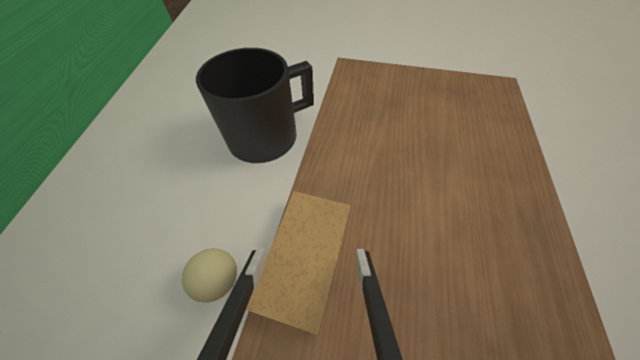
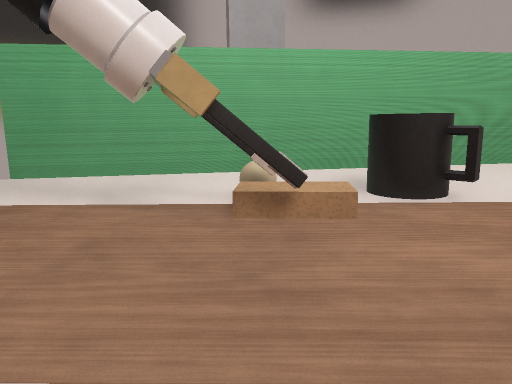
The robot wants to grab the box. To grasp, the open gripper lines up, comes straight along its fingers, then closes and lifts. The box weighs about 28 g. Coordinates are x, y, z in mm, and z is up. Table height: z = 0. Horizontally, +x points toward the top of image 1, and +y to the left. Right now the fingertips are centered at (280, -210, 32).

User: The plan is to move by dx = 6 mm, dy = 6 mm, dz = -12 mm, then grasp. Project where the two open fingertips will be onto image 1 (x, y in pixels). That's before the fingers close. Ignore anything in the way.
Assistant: (261, 253) and (346, 254)

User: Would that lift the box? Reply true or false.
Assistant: true

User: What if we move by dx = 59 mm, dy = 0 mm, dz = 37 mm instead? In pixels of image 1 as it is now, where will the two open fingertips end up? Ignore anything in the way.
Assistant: (264, 161) and (354, 161)

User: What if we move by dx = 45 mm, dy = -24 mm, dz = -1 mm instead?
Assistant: (301, 202) and (380, 202)

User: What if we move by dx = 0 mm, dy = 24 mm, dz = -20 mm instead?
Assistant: (239, 263) and (322, 264)

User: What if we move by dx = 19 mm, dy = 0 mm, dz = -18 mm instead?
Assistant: (272, 239) and (351, 240)

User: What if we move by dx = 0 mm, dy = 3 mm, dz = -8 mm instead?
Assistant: (263, 259) and (350, 260)

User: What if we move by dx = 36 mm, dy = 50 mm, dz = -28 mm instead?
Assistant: (221, 225) and (293, 226)
